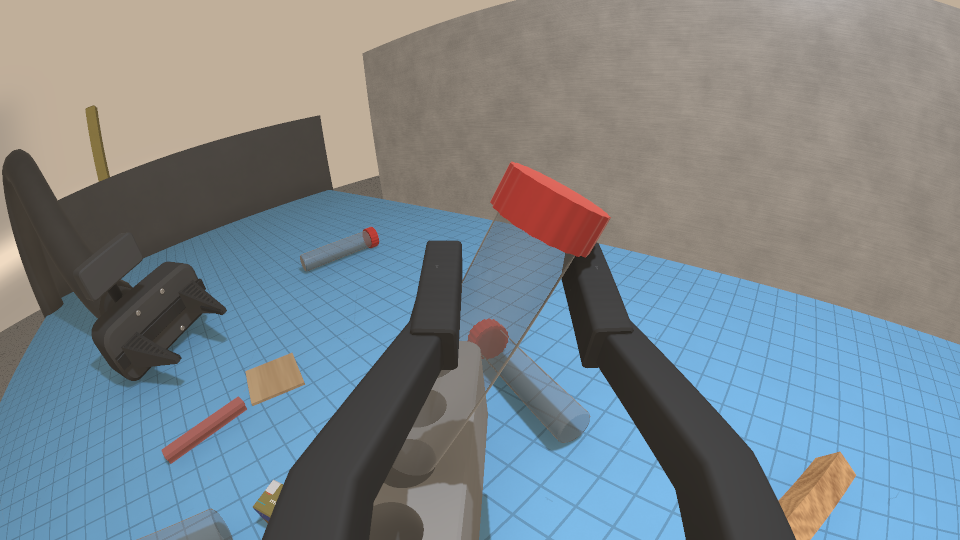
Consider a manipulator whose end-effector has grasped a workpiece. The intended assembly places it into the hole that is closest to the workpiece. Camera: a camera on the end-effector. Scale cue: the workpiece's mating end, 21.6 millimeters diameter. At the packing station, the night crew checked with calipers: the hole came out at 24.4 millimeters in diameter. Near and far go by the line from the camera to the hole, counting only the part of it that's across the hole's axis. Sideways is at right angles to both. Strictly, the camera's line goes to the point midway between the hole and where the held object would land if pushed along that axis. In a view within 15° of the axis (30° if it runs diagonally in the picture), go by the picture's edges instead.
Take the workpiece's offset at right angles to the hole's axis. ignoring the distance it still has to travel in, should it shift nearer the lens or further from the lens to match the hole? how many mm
further from the lens, 3.9 mm
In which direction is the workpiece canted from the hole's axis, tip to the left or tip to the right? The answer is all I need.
left
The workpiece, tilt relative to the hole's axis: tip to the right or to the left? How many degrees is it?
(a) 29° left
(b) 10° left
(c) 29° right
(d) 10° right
a
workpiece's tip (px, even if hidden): (408, 451)
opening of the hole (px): (405, 462)
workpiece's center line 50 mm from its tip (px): (466, 355)
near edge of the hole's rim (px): (414, 486)
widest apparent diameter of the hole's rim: 62 px
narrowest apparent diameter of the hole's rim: 48 px
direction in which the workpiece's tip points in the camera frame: [-0.43, 0.83, 0.36]
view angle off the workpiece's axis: 39°
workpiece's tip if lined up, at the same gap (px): (399, 446)
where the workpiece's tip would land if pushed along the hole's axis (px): (414, 467)
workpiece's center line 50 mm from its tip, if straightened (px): (372, 342)
